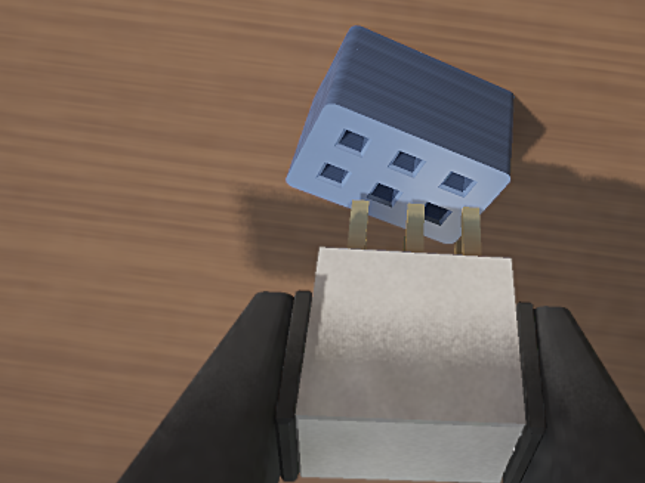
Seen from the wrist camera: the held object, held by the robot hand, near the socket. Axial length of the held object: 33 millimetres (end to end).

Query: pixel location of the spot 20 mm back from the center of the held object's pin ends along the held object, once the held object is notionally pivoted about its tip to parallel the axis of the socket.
(392, 351)
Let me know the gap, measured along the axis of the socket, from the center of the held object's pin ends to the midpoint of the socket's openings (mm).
1.3
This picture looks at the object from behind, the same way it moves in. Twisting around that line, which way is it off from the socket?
Counterclockwise.
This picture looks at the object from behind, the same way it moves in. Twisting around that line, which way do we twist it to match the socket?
Clockwise.
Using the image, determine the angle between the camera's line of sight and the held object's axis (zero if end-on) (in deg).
52.9
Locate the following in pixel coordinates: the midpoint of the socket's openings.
(395, 180)
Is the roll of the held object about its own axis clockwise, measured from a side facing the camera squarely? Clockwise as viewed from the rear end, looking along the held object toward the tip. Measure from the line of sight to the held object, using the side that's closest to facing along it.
yes
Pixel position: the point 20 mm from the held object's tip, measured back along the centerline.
(409, 351)
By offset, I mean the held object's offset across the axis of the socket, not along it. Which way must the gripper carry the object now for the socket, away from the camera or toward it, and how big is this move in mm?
Toward the camera, 8.2 mm.
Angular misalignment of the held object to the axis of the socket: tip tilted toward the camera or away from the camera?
away
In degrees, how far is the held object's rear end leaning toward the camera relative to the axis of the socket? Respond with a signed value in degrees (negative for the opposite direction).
+1.8
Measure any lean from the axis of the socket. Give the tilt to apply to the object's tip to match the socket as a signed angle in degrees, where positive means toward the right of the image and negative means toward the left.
+6.2°
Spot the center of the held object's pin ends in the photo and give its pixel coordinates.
(413, 225)
